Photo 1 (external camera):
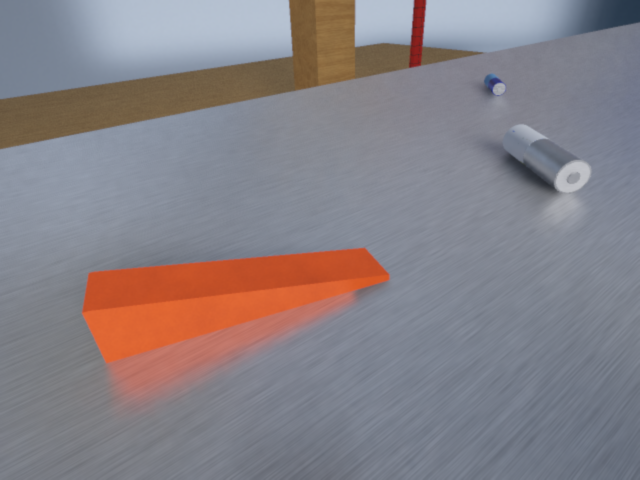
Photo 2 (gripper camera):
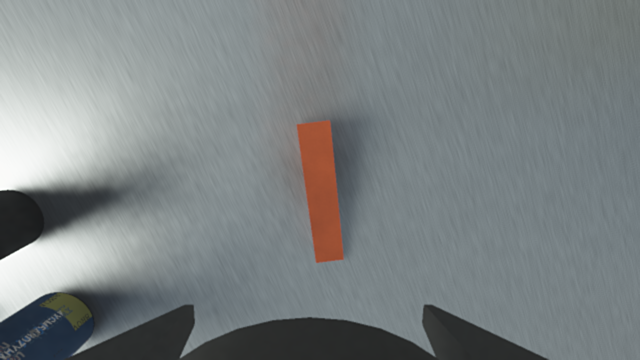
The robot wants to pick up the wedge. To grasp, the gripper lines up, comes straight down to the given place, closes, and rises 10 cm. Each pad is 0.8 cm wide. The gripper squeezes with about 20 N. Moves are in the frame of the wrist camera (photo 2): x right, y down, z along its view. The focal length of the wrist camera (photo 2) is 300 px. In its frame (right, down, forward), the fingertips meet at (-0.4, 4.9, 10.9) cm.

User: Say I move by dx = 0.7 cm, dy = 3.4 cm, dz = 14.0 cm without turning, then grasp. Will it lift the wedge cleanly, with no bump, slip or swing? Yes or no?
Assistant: No
